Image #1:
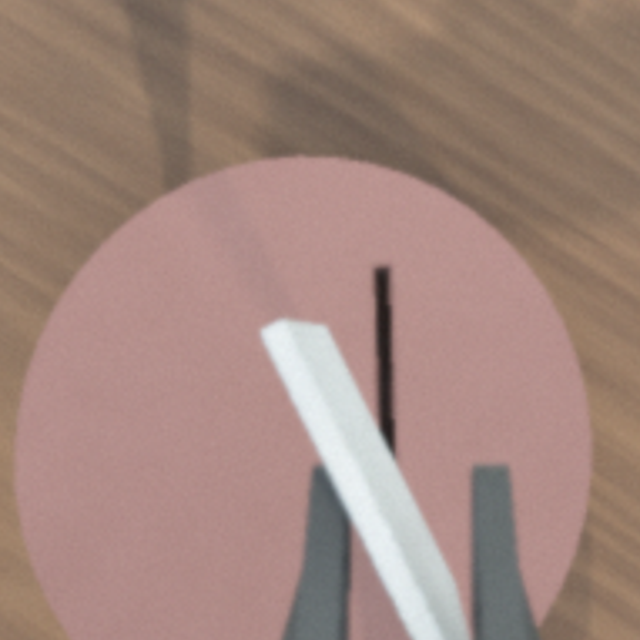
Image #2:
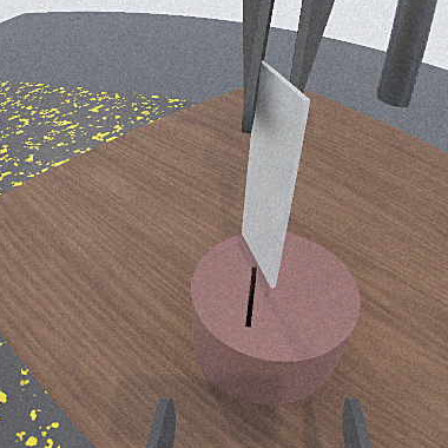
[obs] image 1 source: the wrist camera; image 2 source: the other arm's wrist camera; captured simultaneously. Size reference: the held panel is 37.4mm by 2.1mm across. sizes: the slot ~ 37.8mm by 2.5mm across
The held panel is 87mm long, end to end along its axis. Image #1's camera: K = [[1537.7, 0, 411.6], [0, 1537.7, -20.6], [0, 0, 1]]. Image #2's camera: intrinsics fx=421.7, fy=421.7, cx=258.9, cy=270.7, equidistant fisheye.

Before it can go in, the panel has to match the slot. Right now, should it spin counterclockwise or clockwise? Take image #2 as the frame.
clockwise
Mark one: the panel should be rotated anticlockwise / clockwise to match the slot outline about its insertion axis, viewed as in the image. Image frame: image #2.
clockwise
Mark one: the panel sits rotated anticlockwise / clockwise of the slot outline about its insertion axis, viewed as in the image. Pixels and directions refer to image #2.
anticlockwise
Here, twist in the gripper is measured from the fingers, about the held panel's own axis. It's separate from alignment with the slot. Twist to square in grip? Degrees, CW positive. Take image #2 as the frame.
+28°
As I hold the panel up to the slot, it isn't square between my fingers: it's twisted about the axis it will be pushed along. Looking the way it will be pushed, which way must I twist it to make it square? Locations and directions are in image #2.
Clockwise
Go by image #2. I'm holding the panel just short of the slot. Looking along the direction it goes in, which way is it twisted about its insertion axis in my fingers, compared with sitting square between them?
Counterclockwise
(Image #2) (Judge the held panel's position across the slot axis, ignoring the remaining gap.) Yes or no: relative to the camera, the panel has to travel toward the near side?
Yes
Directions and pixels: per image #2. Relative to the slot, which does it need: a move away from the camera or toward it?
toward
